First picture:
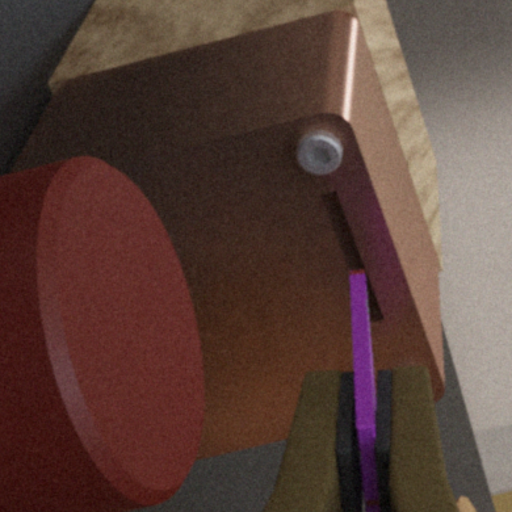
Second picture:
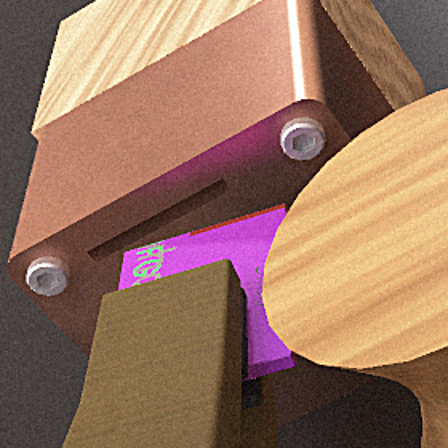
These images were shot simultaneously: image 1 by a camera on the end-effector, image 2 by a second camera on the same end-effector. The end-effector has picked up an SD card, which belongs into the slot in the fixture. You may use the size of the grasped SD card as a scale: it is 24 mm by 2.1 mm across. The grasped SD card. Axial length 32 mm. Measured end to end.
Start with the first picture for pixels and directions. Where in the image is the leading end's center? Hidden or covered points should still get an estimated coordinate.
(363, 335)

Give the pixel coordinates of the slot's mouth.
(353, 259)

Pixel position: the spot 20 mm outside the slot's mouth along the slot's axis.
(348, 344)

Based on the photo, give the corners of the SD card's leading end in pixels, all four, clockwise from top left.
(349, 270), (364, 268), (375, 396), (361, 397)

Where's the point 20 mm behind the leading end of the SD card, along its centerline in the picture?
(368, 430)

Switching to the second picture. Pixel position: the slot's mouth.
(158, 221)

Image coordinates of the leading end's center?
(206, 233)

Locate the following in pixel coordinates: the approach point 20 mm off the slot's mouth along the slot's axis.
(150, 312)

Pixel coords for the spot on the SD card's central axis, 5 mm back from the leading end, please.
(205, 253)

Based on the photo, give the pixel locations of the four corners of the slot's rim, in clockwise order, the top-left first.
(86, 251), (222, 178), (231, 189), (96, 262)

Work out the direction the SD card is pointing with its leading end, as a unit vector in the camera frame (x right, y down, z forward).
[-0.05, -0.46, 0.89]

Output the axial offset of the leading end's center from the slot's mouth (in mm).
8

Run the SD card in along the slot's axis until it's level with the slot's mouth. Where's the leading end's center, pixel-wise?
(207, 200)

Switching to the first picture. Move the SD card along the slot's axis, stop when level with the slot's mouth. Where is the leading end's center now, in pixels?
(364, 303)

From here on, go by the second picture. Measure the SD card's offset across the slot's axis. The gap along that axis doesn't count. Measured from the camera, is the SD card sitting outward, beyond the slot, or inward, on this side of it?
Inward

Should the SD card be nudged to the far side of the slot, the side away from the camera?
Yes

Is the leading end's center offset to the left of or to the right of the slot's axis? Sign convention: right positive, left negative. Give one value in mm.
+7

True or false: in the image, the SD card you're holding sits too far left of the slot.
False

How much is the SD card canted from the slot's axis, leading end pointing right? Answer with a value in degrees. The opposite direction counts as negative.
+1

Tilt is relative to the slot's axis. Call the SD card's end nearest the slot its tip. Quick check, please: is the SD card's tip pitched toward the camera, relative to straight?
No

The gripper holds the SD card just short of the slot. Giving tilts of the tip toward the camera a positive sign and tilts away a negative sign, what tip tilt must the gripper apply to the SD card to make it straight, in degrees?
+3°

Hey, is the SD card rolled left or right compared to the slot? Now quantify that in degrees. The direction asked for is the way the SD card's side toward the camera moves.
13° right

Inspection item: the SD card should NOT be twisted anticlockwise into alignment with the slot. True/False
False
